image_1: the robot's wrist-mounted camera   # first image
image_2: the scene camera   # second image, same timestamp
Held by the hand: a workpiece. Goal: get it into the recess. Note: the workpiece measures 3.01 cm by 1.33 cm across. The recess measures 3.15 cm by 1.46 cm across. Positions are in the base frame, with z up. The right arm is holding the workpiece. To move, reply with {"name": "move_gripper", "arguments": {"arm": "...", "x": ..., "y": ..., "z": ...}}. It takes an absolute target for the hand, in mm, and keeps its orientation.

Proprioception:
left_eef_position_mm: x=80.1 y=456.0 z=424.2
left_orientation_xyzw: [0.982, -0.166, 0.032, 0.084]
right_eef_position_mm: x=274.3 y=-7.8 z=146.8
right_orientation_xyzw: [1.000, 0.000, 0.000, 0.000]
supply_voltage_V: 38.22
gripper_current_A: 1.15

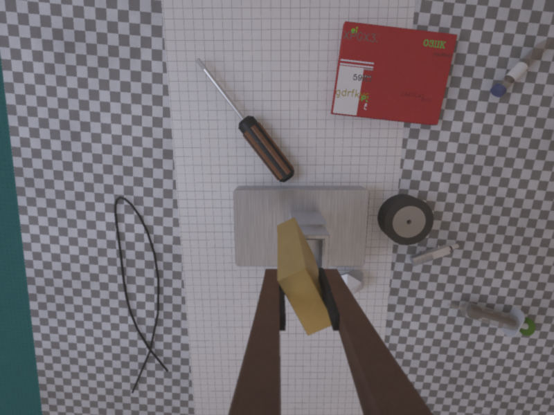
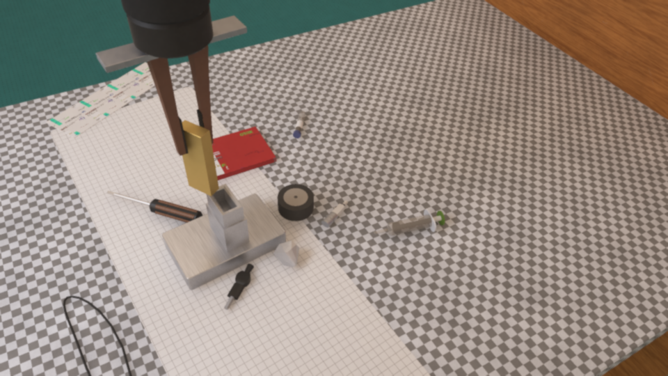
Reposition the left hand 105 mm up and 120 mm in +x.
{"name": "move_gripper", "arguments": {"arm": "left", "x": 200.1, "y": 456.0, "z": 529.2}}
